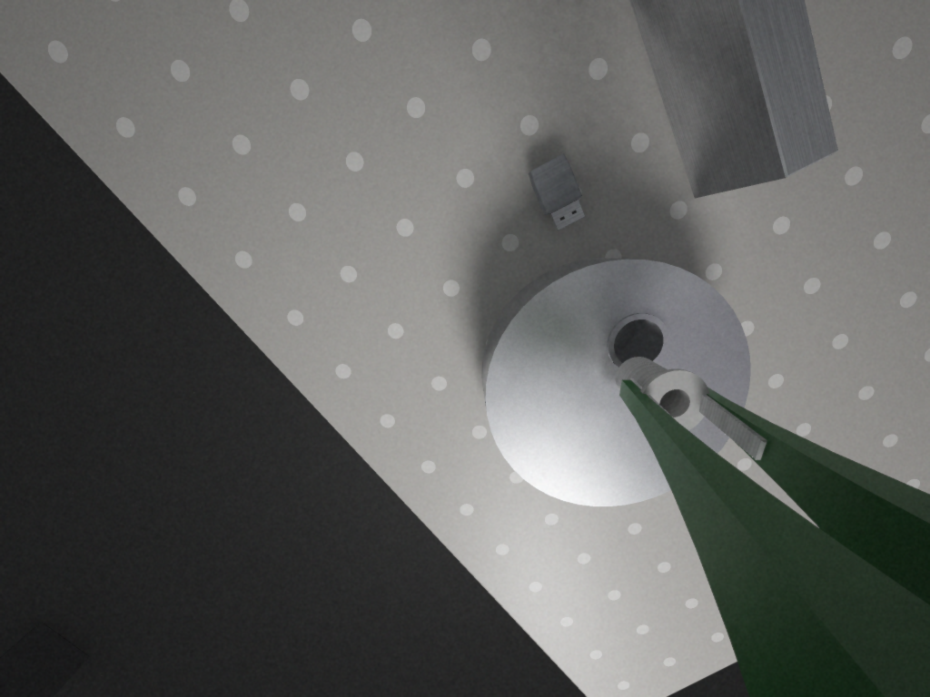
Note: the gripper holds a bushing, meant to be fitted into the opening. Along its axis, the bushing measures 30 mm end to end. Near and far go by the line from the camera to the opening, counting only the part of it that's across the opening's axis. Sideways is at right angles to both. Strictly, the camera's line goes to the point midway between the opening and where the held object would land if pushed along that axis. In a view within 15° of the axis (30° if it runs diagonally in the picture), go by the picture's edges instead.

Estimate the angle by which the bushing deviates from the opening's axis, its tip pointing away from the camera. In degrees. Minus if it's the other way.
+0.7

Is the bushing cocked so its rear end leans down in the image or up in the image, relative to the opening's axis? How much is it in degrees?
0.6 degrees up
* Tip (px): (636, 377)
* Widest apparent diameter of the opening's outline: 52 px
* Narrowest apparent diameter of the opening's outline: 45 px
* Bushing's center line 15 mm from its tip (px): (654, 389)
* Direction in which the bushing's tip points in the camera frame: [0.00, -0.24, 0.97]
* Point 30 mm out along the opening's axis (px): (677, 363)
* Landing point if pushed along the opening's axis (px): (629, 371)
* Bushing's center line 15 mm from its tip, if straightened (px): (654, 389)
